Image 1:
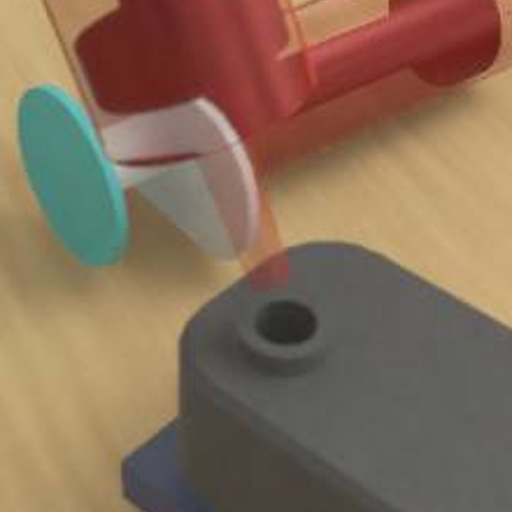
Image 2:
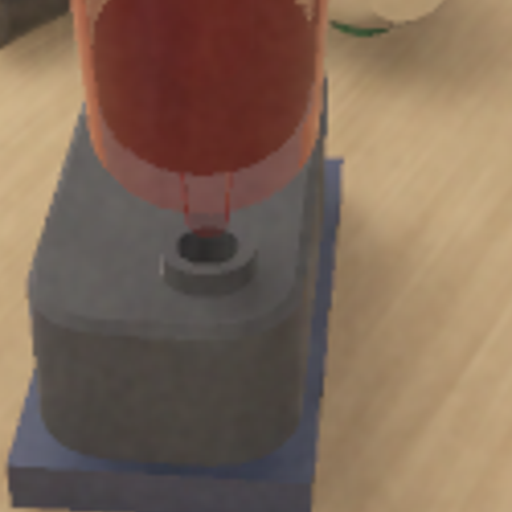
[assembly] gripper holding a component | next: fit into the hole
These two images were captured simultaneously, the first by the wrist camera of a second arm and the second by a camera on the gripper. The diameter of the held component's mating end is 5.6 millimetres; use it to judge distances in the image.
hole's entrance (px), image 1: (285, 322)
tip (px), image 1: (270, 279)
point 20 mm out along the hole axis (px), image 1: (295, 172)
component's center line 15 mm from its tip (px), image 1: (223, 152)
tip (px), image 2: (207, 218)
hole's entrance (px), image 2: (207, 246)
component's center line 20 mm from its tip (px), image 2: (203, 110)
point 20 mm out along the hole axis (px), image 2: (203, 83)
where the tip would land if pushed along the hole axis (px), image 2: (208, 257)
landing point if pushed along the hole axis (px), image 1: (268, 314)
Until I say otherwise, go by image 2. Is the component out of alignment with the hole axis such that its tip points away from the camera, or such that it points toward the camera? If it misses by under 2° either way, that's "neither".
away
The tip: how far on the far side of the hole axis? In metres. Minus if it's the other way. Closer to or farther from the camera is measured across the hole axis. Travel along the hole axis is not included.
-0.0022
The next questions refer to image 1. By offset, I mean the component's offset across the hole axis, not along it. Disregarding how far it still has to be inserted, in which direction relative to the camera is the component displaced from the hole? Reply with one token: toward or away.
away
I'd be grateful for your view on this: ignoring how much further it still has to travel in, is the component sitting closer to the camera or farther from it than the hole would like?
farther
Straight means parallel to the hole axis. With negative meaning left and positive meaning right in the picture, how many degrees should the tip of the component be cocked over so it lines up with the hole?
-21°
